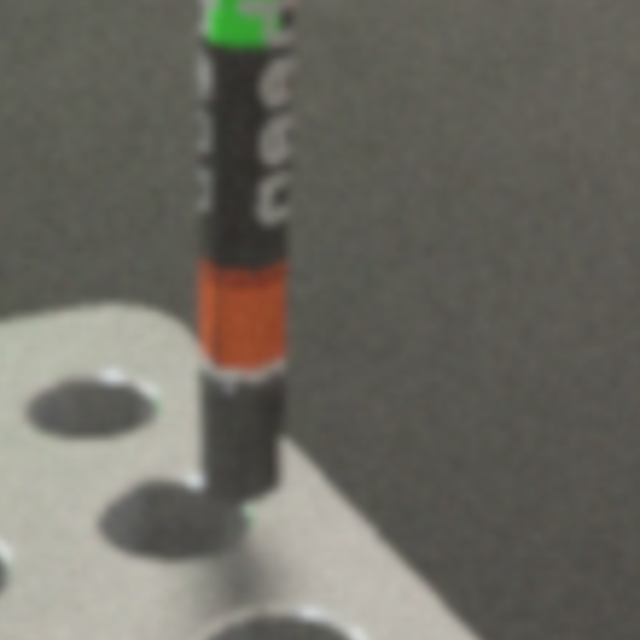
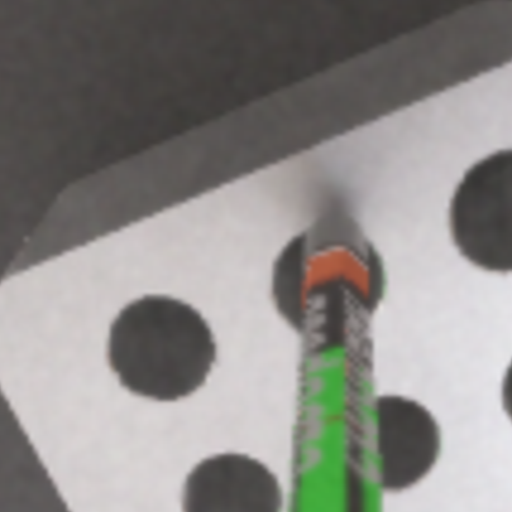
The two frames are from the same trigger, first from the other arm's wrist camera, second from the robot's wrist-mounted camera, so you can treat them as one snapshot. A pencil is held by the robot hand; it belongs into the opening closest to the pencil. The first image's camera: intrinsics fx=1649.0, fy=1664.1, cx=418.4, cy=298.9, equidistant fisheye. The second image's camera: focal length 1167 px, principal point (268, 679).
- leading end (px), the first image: (240, 488)
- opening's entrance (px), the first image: (174, 517)
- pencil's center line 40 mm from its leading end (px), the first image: (246, 66)
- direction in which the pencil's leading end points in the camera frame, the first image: [-0.06, 0.91, 0.41]
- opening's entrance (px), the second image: (328, 285)
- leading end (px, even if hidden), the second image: (335, 243)
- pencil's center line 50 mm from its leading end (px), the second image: (334, 419)
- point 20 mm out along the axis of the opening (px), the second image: (327, 344)
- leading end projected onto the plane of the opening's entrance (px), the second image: (335, 235)
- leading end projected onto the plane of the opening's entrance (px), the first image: (240, 520)
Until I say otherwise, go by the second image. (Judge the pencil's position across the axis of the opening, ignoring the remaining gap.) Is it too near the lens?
Yes
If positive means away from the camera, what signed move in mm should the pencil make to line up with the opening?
+6.2 mm
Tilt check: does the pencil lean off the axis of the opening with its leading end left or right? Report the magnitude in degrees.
0°
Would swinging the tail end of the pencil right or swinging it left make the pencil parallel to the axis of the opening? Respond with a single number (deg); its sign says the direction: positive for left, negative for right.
0
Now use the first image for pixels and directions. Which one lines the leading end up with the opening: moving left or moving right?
left
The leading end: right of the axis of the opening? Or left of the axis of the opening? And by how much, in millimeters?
right, 6.2 mm
